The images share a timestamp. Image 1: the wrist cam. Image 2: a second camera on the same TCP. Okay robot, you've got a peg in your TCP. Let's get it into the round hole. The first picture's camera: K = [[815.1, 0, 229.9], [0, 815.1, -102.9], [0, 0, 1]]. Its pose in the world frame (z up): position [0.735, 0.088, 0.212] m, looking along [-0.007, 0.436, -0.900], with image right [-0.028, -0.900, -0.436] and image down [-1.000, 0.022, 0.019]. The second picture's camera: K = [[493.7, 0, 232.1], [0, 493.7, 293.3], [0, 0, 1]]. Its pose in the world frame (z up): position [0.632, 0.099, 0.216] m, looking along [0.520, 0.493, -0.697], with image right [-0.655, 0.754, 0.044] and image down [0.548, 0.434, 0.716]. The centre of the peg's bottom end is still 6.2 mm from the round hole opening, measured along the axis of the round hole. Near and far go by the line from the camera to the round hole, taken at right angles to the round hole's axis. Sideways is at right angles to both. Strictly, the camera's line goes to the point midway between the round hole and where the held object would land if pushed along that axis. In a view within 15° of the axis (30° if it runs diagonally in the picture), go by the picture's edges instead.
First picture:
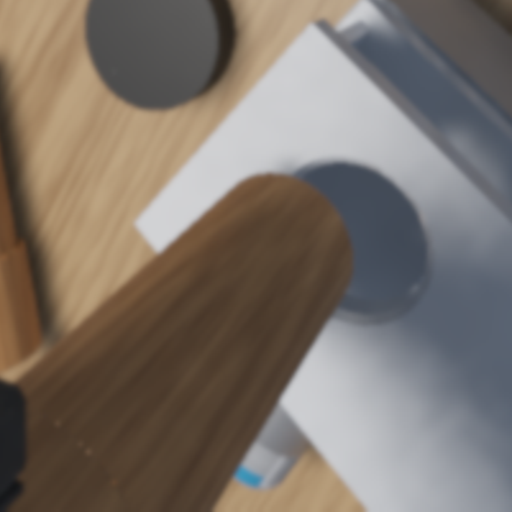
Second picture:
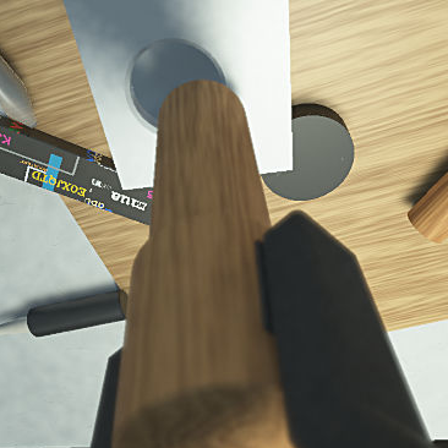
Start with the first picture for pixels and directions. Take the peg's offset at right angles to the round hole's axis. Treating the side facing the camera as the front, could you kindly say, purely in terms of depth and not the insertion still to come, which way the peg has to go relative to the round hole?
Toward the front

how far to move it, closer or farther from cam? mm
closer, 6 mm

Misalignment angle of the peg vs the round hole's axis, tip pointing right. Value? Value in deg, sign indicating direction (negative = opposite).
-2

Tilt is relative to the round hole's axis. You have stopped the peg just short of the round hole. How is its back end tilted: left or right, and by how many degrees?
Right, 2°
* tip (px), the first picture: [281, 245]
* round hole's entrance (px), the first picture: [349, 240]
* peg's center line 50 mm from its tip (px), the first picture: [95, 468]
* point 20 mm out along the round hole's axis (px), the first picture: [304, 298]
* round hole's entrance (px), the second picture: [176, 92]
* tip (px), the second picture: [202, 125]
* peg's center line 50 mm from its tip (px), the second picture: [211, 242]
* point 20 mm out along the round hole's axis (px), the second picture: [173, 129]
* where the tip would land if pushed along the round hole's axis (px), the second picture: [202, 114]
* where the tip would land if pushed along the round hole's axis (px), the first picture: [295, 230]

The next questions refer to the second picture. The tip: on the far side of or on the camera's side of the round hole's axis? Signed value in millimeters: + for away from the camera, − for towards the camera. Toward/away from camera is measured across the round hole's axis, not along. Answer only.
5

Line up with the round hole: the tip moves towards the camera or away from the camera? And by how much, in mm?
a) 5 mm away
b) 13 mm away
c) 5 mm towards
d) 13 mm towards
c
